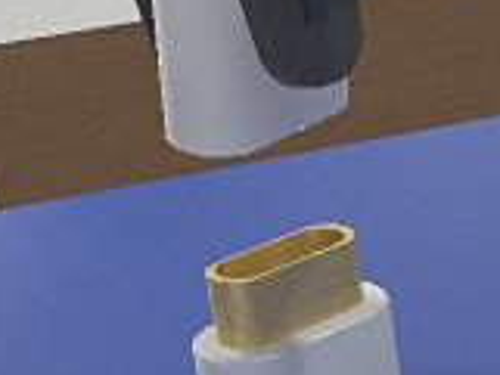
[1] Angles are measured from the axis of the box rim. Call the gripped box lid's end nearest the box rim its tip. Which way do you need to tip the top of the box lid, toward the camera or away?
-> away

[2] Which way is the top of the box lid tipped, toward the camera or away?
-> toward

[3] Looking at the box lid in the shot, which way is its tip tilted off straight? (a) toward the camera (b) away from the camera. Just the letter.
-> b

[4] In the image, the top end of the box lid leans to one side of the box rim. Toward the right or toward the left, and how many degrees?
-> Toward the right, 5°

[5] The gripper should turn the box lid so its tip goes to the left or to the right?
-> So the tip goes to the right.

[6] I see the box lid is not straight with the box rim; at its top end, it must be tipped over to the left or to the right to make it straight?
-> It must be tipped to the left.

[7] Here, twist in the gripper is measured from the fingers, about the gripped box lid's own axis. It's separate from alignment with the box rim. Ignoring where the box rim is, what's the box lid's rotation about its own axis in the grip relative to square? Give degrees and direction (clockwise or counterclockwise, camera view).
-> 9° counterclockwise

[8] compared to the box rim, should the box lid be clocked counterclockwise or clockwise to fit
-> clockwise

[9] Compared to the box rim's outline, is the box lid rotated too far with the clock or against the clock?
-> against
